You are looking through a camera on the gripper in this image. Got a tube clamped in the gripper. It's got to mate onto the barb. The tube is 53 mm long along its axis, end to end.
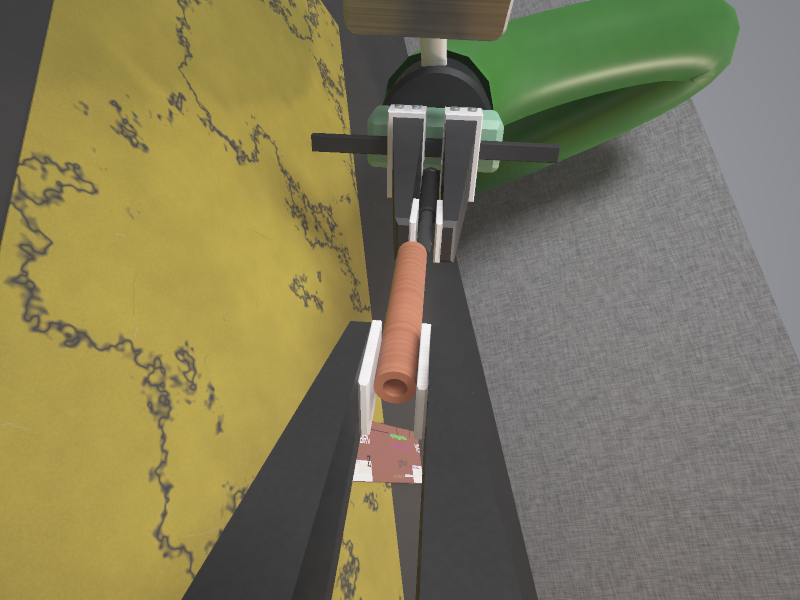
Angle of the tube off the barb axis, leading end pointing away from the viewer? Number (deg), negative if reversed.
-2
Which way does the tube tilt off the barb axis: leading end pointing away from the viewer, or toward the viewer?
Toward
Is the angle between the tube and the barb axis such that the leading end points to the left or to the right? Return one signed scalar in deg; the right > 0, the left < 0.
0
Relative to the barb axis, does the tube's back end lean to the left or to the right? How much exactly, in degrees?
0°
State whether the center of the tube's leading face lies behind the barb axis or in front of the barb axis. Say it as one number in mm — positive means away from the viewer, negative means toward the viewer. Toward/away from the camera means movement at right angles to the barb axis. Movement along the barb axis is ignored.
0
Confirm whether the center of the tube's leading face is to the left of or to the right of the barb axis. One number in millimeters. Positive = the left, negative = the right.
3
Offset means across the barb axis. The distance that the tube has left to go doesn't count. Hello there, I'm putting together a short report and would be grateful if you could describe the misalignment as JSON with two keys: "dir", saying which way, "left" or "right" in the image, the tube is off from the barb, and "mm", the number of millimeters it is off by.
{"dir": "left", "mm": 3}
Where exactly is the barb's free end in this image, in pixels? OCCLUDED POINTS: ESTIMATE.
(423, 253)
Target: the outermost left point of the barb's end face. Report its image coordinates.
(417, 252)
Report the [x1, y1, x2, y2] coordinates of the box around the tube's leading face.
[397, 240, 426, 266]
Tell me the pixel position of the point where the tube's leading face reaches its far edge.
(410, 266)
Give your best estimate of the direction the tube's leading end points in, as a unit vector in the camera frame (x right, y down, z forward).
[0.08, -0.56, 0.83]
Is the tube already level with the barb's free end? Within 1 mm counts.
Yes
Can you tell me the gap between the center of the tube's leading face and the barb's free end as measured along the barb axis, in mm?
0
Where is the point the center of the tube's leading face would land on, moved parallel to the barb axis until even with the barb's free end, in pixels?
(412, 253)
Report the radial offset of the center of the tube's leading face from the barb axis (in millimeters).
3
